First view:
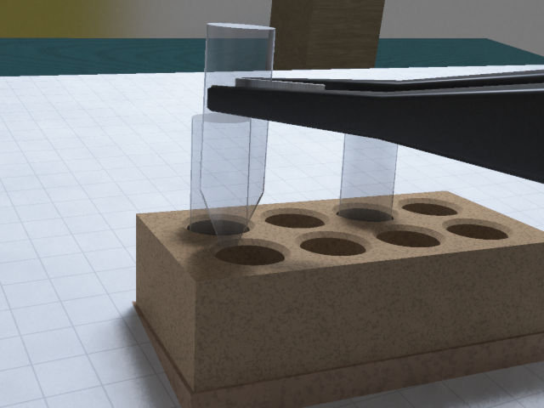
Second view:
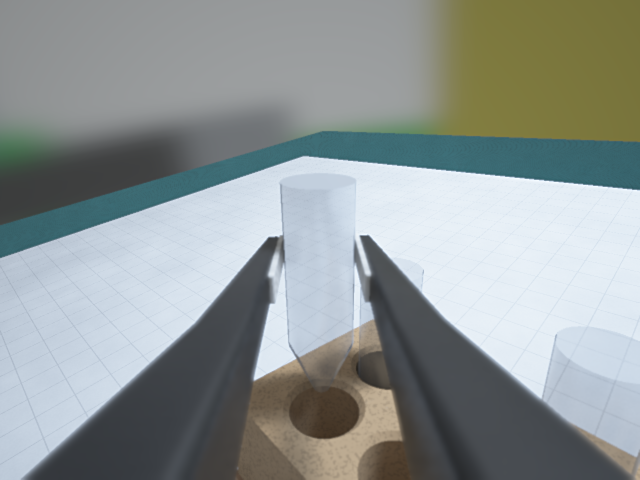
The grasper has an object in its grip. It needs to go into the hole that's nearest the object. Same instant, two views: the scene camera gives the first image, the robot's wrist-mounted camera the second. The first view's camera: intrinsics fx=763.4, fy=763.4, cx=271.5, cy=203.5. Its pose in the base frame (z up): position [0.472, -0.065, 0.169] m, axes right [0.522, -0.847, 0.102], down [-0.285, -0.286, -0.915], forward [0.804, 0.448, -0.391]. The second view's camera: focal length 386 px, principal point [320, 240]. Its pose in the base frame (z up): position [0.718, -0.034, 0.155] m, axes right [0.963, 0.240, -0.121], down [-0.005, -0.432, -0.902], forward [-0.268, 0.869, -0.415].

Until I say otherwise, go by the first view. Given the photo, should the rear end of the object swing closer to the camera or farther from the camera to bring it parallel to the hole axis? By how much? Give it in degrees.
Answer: 0°
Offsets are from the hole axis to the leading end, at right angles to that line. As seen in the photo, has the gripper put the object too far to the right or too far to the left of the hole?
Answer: It has put it too far to the left.
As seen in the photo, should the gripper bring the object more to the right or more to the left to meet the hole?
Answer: It should bring it more to the right.
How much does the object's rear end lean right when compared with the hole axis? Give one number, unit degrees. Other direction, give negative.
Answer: 1
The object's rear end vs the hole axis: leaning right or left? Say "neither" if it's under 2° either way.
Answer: neither
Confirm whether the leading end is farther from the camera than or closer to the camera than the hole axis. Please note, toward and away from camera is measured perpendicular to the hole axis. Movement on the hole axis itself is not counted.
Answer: farther
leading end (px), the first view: [228, 245]
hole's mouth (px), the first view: [250, 251]
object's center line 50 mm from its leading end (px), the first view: [236, 106]
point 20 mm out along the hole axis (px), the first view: [252, 197]
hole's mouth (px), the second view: [324, 405]
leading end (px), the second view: [321, 386]
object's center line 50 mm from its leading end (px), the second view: [319, 262]
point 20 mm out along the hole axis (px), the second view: [323, 357]
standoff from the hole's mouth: 1.4 mm
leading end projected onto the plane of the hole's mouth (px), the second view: [321, 389]
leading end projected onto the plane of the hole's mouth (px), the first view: [228, 248]
